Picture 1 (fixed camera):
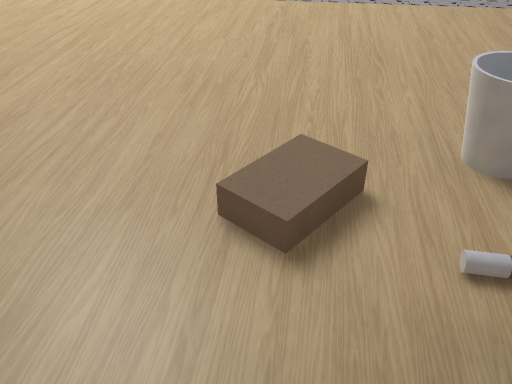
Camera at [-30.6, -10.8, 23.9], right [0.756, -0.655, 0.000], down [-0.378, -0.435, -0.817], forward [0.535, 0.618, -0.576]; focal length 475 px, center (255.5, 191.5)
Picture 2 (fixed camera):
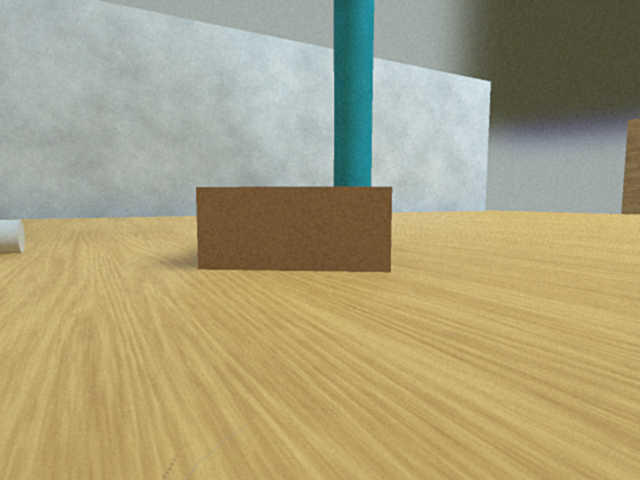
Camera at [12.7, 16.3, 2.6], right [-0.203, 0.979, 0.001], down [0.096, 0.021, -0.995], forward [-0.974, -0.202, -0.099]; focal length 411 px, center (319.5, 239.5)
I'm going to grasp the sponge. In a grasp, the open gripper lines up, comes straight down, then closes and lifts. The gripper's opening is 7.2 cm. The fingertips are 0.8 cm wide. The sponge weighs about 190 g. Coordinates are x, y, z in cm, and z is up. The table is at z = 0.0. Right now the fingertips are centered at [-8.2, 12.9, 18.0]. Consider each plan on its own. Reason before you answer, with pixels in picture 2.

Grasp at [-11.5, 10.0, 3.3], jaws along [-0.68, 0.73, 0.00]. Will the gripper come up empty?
Open fingertips: [243, 187] and [349, 189]
Their height above the table: 3.3 cm
Way in: clear.
Between the pads: nothing. They close 0.2 cm short of it.
Answer: Yes.

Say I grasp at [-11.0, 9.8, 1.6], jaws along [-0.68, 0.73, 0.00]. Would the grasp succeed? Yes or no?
Open fingertips: [235, 218] and [343, 215]
Their height above the table: 1.6 cm
Way in: clear.
The fingers overlap it by 1.5 cm from their tips.
They meet a corner or a slope.
That's too steep for friction to hold.
Answer: No
